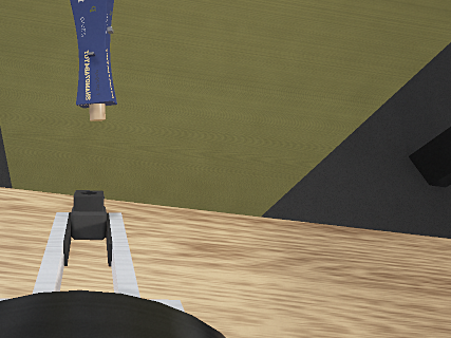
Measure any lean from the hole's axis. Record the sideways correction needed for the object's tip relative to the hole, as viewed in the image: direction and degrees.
Left, 3.6°
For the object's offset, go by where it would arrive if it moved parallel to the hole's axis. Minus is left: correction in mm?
-4.2 mm
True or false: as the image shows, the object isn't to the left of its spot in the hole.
True
